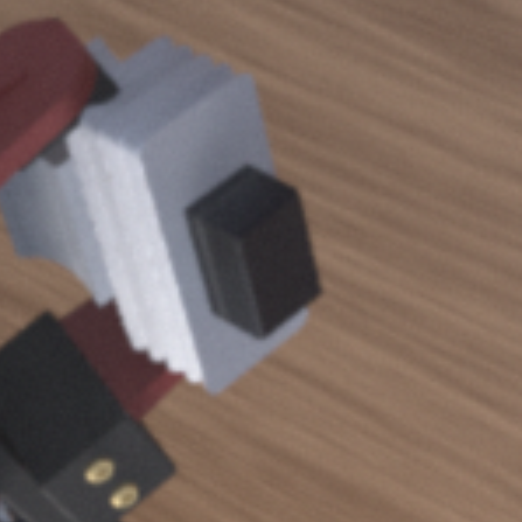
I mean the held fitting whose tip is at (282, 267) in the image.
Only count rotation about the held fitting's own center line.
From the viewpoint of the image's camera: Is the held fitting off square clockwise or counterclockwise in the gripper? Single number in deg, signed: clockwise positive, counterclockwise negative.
18
